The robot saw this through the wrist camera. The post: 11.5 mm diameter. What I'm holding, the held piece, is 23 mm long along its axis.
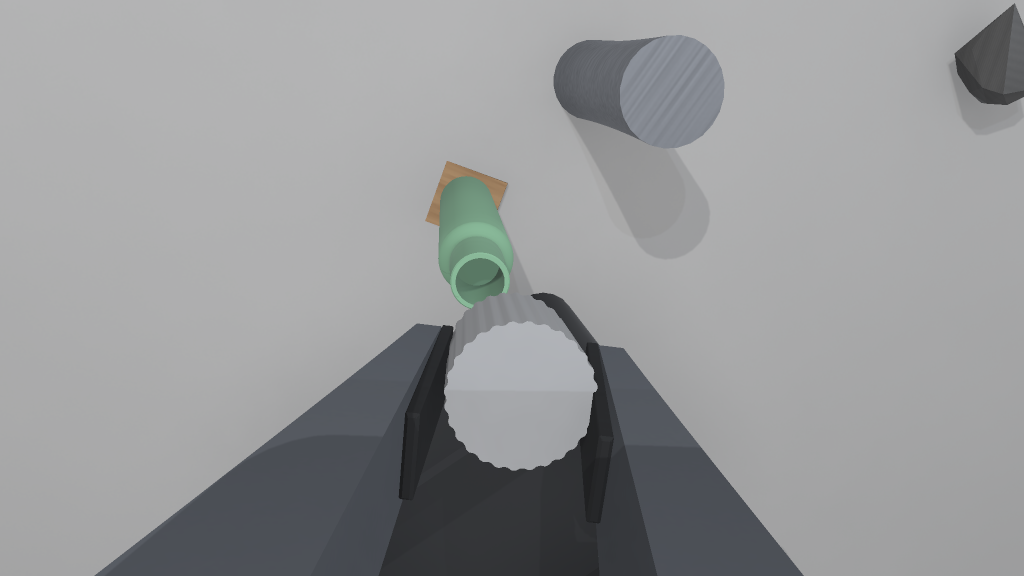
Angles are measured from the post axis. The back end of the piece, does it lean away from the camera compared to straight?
No

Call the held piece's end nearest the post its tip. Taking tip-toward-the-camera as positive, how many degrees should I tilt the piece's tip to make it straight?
7 degrees

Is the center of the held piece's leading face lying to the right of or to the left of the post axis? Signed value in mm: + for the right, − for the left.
2.5

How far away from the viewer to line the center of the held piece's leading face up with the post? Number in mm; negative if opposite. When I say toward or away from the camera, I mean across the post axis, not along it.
-2.9

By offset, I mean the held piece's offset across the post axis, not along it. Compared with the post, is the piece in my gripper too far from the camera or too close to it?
It's too far from the camera.
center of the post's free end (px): (480, 282)
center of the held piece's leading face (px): (510, 353)
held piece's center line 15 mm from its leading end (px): (516, 379)
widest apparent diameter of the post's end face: 60 px
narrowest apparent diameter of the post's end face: 57 px
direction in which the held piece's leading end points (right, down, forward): [-0.06, -0.15, 0.99]
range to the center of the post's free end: 14.8 cm
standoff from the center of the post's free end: 33.5 mm
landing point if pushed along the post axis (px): (495, 293)
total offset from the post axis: 3.8 mm
